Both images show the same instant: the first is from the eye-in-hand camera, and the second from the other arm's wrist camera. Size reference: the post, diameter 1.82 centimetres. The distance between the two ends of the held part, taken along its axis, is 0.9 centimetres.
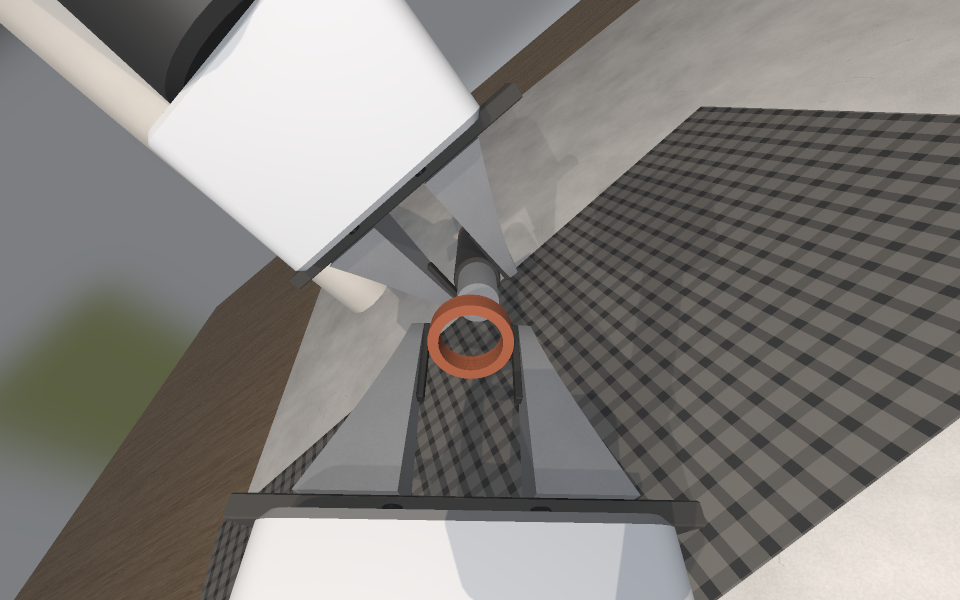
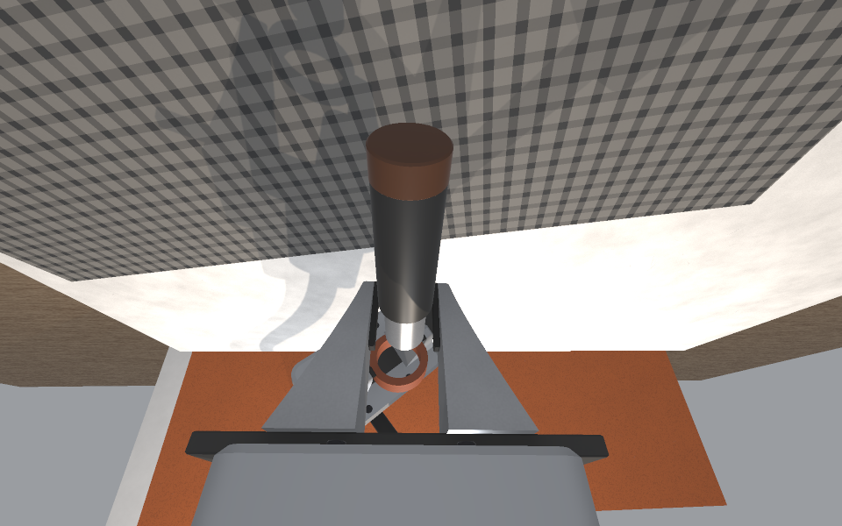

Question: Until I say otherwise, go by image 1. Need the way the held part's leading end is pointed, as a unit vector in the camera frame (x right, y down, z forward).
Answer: [0.00, -0.44, 0.90]

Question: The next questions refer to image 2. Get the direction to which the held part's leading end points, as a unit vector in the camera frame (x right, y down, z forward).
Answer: [0.05, -0.68, -0.73]

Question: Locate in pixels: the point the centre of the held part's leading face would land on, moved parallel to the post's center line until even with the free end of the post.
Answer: [398, 334]

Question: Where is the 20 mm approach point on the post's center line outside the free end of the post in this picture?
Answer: [404, 353]

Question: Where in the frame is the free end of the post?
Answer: [404, 332]

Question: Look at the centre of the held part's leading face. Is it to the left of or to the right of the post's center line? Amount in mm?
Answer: left, 2.8 mm

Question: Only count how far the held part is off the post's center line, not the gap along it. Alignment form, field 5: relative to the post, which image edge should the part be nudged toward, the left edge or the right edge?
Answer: Right edge

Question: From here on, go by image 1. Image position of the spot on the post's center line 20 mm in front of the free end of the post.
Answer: [478, 326]

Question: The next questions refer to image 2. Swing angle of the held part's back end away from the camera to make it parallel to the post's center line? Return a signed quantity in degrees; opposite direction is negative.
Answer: 0

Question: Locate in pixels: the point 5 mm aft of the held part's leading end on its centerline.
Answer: [398, 360]

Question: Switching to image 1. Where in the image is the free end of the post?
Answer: [477, 302]

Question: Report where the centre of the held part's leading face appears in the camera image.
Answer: [471, 330]

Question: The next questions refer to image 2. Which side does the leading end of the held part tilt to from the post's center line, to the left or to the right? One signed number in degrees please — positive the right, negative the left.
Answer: 1

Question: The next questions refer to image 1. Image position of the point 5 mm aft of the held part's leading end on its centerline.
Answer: [470, 338]

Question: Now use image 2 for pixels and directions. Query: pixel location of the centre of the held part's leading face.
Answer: [398, 356]

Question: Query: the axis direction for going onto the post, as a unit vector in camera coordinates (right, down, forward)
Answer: [0.04, -0.68, -0.73]

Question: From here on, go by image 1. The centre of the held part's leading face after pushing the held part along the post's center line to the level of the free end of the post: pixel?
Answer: [471, 304]
